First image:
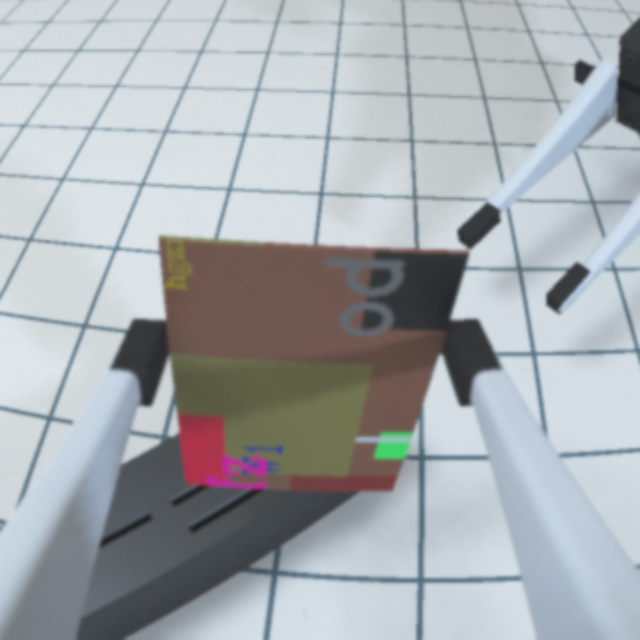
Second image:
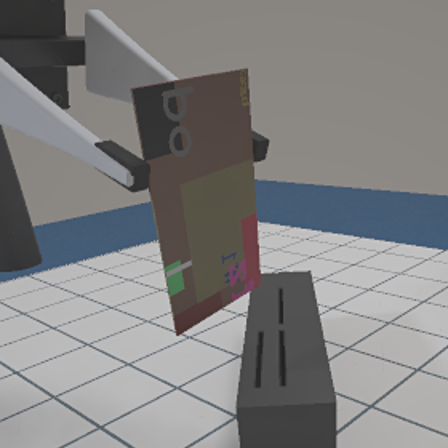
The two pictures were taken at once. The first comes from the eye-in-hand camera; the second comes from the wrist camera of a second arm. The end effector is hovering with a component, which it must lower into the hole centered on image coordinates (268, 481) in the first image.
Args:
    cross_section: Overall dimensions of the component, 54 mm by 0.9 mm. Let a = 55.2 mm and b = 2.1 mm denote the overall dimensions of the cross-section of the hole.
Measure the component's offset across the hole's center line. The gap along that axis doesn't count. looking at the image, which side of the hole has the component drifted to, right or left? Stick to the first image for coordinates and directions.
right
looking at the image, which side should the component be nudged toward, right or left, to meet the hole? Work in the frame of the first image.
left
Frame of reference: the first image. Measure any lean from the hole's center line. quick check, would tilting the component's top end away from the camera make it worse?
yes
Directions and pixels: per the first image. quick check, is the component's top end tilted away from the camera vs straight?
yes
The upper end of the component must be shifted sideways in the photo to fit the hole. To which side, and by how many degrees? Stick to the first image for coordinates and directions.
Left, 6°
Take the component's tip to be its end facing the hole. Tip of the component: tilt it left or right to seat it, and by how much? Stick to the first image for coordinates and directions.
Right by 6°
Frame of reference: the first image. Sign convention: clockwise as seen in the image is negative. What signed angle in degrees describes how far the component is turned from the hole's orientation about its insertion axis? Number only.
-37
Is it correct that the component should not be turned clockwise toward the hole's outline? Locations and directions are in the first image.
Yes
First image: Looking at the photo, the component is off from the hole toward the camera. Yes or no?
Yes
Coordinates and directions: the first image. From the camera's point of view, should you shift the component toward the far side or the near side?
The far side
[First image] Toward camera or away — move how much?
13 mm away from the camera.
